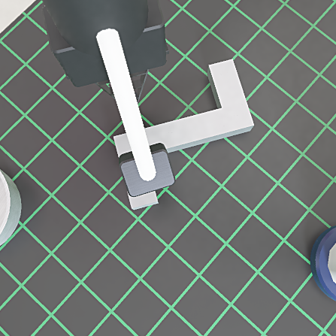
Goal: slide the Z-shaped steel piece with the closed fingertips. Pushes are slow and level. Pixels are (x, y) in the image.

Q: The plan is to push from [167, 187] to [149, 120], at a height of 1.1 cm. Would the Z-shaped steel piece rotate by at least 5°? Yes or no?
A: Yes
